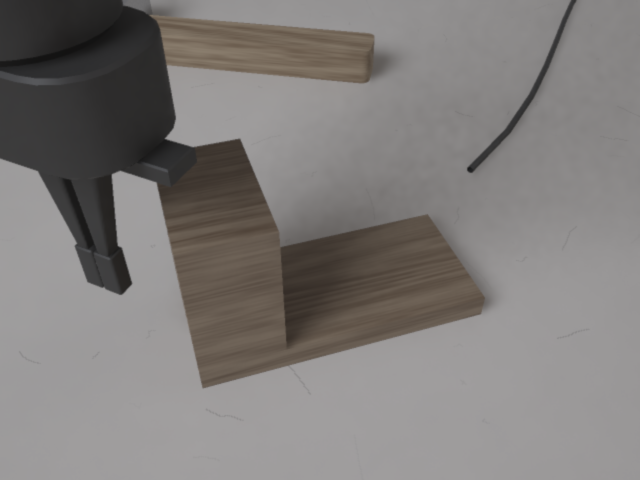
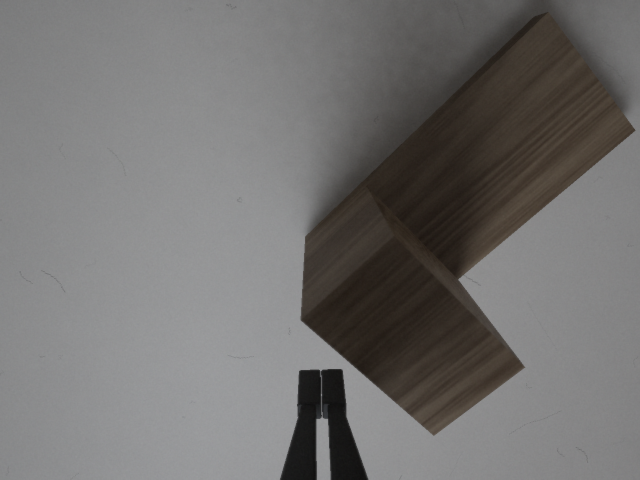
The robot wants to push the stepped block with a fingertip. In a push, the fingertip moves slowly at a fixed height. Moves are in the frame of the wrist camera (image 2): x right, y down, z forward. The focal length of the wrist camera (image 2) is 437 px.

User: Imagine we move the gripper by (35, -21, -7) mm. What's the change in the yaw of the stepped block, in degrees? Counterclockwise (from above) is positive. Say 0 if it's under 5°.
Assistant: 16

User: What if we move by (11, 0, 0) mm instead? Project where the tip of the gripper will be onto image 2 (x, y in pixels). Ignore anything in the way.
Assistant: (350, 376)
